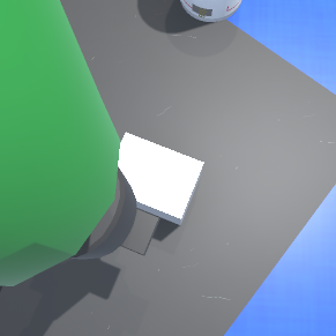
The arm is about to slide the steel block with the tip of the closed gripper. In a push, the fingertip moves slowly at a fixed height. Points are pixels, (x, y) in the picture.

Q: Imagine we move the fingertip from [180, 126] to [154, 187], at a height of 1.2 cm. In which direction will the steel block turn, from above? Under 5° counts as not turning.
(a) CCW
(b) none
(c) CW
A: b
